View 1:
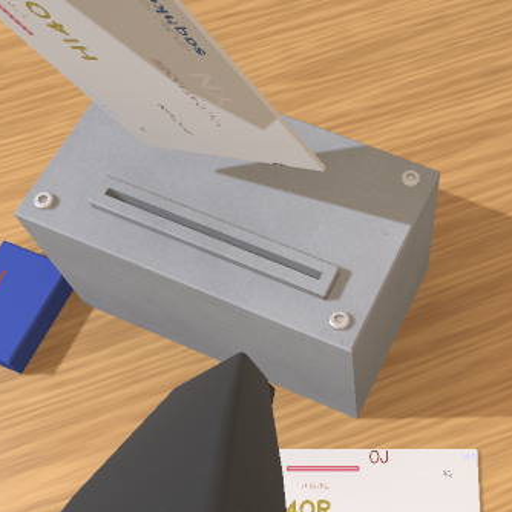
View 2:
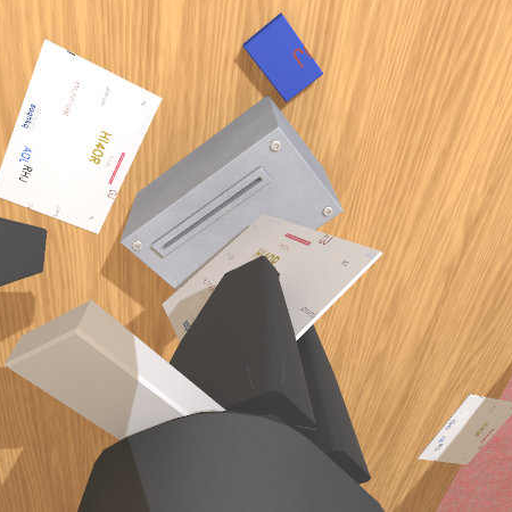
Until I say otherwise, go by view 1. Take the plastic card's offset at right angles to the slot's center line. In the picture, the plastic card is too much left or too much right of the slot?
Too much right

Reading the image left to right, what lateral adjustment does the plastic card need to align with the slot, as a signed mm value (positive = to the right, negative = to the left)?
-8.4 mm

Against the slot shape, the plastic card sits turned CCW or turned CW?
CW

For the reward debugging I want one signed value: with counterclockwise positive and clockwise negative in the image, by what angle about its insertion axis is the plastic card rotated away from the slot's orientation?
-3°

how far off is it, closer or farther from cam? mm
farther, 3.2 mm

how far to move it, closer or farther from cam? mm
closer, 3.2 mm

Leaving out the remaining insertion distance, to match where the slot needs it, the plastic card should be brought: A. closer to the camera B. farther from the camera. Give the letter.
A

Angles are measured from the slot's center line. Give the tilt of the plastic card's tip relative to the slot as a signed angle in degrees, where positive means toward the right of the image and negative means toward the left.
+24°

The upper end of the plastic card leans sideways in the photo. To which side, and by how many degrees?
Left, 24°

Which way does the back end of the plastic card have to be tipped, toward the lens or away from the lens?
Toward the lens
